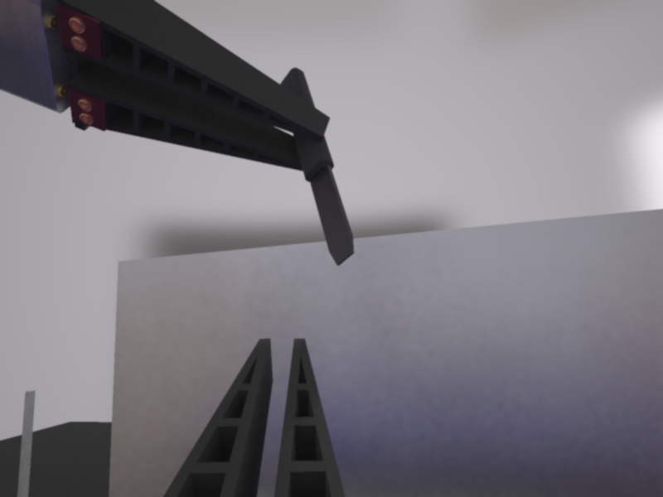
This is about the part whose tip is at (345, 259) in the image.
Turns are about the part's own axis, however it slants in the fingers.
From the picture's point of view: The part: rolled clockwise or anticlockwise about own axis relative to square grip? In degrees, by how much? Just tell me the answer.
20 deg clockwise
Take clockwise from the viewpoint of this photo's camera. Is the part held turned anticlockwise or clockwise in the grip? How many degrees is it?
20 deg clockwise
